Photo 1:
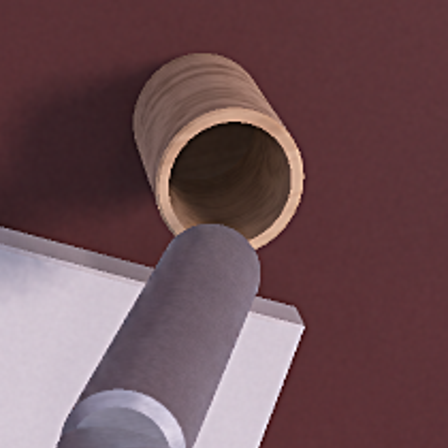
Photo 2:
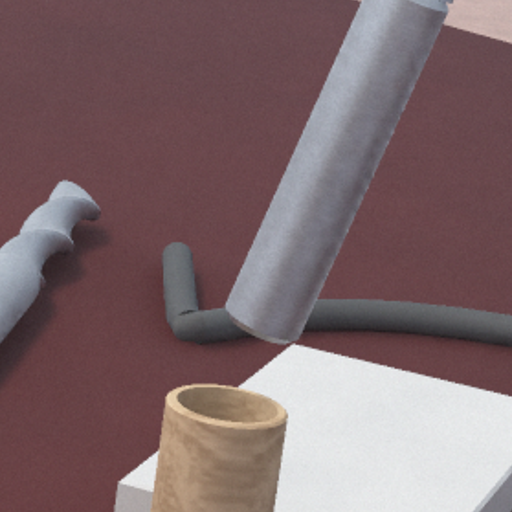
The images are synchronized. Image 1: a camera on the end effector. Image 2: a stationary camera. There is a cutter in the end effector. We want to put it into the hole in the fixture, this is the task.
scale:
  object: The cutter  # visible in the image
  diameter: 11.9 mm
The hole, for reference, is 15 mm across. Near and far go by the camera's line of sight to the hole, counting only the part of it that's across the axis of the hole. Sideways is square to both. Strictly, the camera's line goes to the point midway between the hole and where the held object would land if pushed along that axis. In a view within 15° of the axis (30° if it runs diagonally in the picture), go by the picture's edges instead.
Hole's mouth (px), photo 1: (229, 184)
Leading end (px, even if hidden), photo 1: (211, 270)
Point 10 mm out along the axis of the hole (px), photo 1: (240, 206)
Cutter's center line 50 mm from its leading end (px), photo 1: (132, 429)
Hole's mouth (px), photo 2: (227, 404)
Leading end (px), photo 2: (258, 328)
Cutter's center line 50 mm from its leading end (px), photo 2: (396, 26)
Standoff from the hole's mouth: 10 mm
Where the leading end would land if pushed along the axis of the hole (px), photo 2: (249, 391)
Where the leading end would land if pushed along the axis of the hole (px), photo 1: (201, 245)

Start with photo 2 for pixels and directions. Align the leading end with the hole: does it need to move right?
No

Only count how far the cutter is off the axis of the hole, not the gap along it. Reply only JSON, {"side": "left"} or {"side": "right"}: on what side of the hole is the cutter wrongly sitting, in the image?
{"side": "right"}

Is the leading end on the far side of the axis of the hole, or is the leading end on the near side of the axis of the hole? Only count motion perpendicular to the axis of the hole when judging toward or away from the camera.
Far side

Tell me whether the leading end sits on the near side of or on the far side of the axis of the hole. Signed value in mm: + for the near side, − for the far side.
-8

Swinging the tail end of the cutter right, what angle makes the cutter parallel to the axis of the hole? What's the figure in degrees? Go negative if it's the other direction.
-15

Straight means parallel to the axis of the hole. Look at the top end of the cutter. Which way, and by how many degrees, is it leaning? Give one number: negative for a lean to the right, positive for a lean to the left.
-15°

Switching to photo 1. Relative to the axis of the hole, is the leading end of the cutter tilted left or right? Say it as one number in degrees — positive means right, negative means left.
14

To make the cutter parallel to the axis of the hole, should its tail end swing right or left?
Right
